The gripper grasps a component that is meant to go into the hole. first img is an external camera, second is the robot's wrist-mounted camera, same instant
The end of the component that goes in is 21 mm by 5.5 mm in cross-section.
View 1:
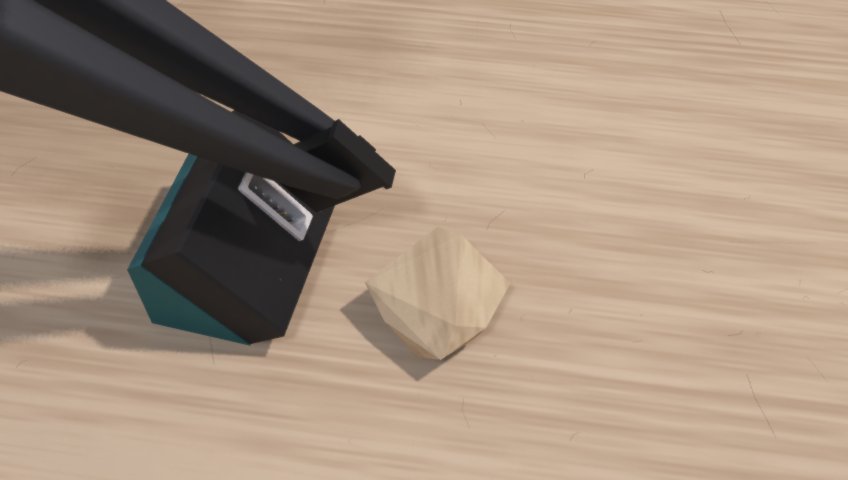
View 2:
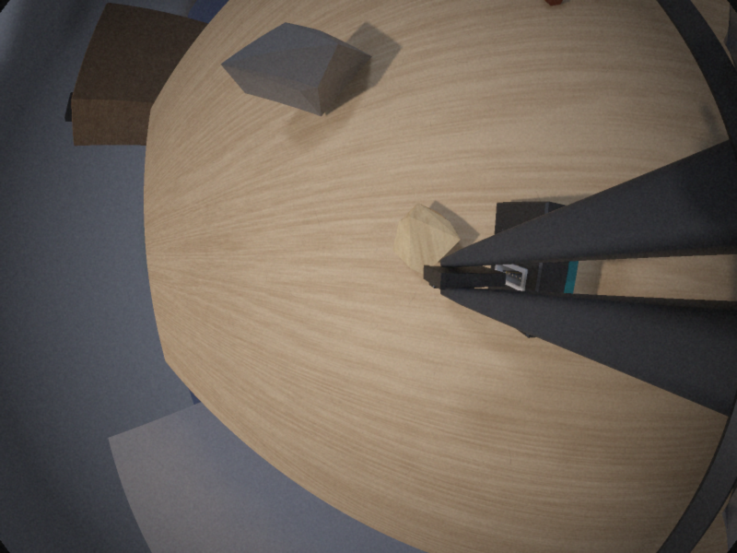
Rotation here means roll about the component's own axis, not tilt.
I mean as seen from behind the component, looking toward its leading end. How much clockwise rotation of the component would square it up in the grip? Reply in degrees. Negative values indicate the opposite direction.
-9
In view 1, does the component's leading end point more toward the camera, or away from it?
away
